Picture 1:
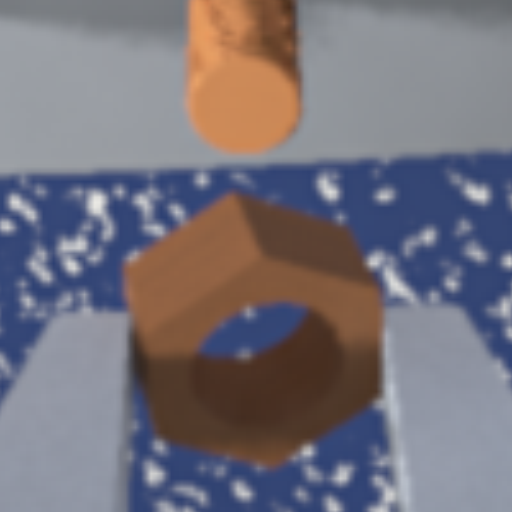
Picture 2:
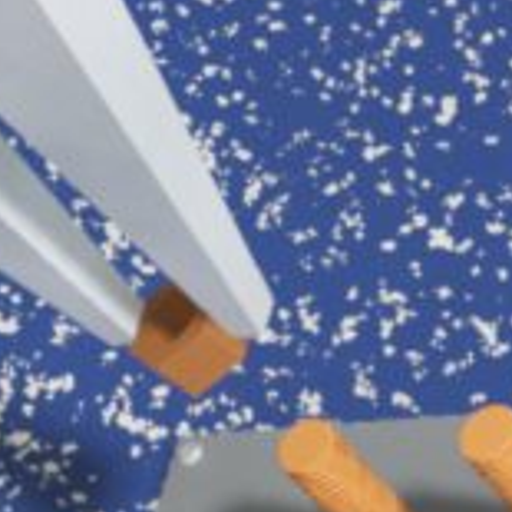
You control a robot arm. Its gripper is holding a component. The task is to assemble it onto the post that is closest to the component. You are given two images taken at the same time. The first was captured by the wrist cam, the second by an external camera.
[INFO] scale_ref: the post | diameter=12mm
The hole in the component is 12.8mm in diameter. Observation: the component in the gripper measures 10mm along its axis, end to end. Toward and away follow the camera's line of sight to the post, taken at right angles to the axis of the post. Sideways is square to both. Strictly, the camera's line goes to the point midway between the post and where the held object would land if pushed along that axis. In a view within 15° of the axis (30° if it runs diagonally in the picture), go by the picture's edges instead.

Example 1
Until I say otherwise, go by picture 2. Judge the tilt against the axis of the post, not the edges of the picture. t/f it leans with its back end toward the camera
false

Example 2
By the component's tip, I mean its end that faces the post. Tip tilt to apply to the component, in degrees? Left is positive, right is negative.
+7.6°

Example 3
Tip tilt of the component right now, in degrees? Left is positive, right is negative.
-7.6°
